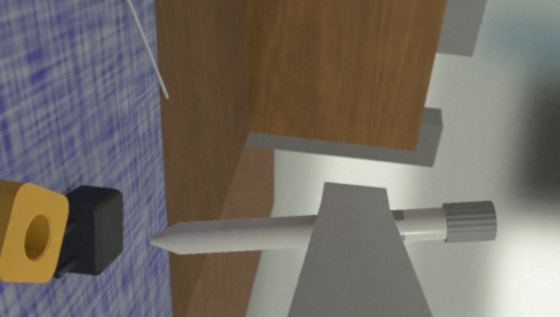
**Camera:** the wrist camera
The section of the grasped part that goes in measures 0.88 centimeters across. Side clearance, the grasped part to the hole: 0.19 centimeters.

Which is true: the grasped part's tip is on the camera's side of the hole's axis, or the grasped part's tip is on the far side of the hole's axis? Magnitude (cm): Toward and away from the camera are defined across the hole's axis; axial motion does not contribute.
Camera's side, 0.2 cm
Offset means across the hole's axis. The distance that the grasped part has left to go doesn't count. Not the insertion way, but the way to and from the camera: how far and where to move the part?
2 mm farther from the camera
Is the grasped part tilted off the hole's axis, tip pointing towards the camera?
No
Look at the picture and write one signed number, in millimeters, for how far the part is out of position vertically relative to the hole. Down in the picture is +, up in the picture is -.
-3 mm
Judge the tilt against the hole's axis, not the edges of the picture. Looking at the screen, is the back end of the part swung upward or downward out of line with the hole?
upward
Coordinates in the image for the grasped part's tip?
(151, 240)
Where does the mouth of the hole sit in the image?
(39, 237)
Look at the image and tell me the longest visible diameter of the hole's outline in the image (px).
46 px
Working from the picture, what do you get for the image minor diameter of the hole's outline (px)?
24 px
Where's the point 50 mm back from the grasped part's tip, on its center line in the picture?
(331, 229)
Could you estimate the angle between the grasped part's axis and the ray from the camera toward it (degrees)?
68°
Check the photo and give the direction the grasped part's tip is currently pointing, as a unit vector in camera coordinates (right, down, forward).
[-1.00, 0.06, 0.02]
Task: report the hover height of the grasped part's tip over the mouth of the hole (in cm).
3.2 cm
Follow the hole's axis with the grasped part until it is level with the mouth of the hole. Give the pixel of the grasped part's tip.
(37, 227)
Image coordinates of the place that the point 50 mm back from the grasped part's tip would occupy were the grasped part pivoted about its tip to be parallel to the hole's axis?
(330, 260)
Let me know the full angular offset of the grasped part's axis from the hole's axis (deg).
10°
